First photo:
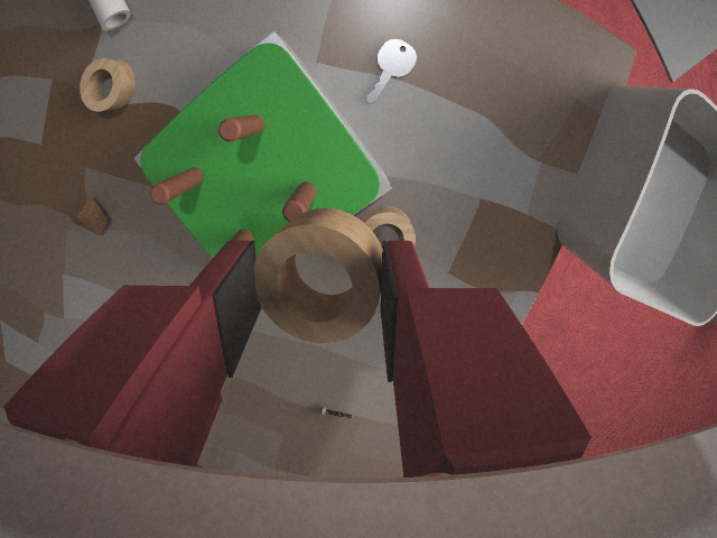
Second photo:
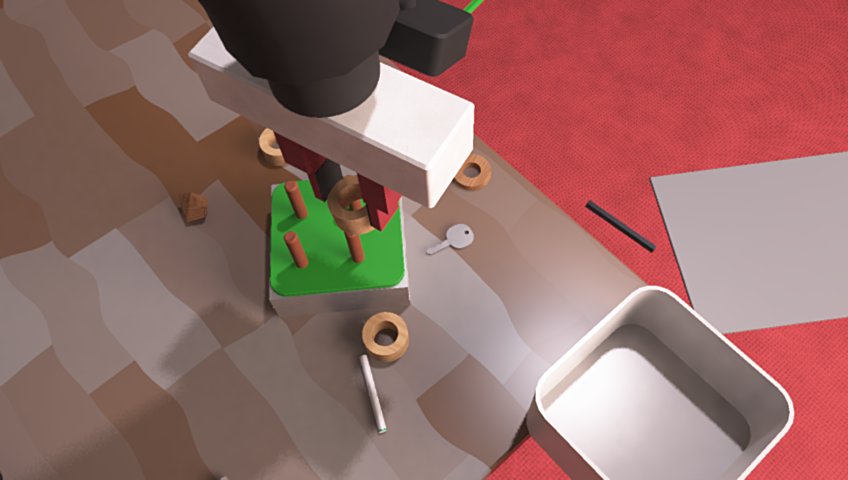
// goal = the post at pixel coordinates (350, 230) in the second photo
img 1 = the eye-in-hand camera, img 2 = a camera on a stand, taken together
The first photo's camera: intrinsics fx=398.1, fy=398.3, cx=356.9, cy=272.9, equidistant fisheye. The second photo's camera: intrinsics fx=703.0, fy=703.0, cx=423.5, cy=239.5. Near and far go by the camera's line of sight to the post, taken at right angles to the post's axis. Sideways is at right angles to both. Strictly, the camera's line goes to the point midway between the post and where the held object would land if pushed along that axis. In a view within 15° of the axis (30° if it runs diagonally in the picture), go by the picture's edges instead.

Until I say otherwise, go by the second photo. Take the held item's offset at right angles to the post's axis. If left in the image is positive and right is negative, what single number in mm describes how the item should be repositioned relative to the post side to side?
+9.6 mm
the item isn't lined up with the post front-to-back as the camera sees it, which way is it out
forward, toward the camera
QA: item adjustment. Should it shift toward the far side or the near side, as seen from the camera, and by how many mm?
Far side, 14.9 mm
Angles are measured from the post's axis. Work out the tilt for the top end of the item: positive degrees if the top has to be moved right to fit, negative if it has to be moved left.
+6°
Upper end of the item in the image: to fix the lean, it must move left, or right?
right
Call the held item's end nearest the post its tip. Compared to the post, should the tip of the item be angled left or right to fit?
Left.
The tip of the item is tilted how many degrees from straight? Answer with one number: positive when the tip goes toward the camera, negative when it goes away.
+6°
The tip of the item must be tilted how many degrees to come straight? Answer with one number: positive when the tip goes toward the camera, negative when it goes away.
-6°
